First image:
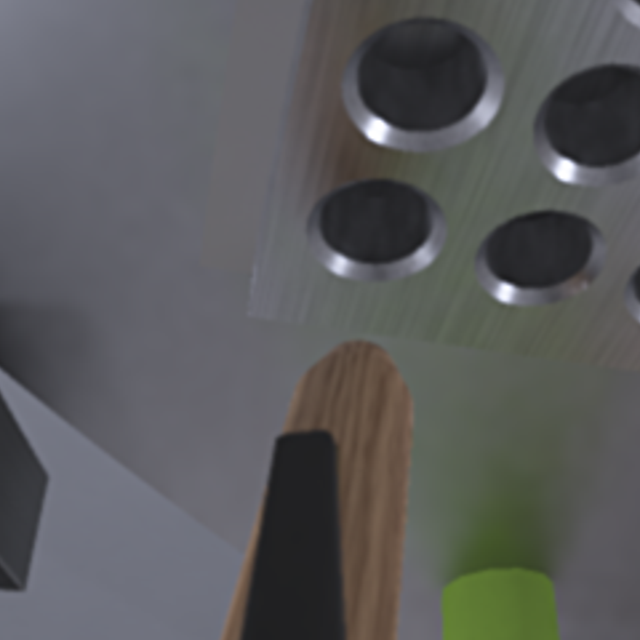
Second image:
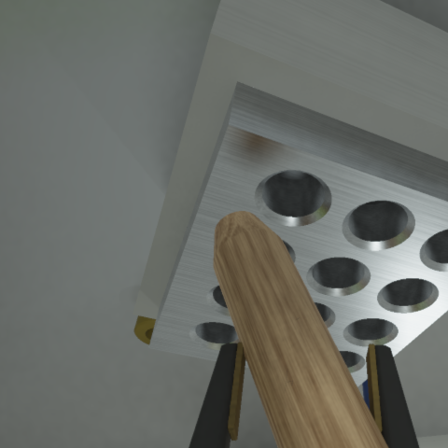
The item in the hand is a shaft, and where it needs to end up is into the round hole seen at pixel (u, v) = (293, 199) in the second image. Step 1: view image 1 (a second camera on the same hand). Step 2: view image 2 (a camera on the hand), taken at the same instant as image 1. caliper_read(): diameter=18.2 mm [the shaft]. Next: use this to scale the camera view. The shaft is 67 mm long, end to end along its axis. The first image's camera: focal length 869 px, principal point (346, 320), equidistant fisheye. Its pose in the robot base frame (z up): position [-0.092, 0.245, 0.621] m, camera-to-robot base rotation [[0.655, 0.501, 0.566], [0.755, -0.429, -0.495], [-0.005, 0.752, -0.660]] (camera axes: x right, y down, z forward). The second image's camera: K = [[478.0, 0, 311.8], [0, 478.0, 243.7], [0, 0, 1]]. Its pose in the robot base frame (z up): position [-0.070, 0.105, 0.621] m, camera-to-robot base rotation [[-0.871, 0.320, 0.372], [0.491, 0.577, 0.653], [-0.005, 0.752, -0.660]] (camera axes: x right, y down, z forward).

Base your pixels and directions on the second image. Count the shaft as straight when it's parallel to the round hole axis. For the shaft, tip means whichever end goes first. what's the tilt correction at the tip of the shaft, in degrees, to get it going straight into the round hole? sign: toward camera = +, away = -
+4.5°
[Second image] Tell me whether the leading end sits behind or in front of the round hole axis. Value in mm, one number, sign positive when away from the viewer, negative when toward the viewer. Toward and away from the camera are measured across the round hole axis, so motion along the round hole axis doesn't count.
-3.6
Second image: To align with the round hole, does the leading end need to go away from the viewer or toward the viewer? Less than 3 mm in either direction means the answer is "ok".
away
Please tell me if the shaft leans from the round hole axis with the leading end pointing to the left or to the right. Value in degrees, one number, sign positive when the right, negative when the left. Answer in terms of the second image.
-22.5
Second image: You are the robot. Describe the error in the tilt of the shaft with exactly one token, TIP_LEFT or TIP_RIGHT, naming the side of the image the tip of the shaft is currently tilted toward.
TIP_LEFT
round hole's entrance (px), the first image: (376, 232)
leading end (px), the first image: (359, 372)
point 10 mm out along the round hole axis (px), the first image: (377, 277)
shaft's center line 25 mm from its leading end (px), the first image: (342, 464)
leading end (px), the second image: (237, 228)
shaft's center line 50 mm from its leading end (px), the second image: (310, 398)
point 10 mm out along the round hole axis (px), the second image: (292, 224)
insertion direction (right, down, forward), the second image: [0.01, -0.75, 0.66]
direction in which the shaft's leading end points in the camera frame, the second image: [-0.38, -0.68, 0.62]
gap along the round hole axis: 16.8 mm
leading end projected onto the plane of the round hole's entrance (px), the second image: (243, 185)
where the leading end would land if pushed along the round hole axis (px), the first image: (358, 295)
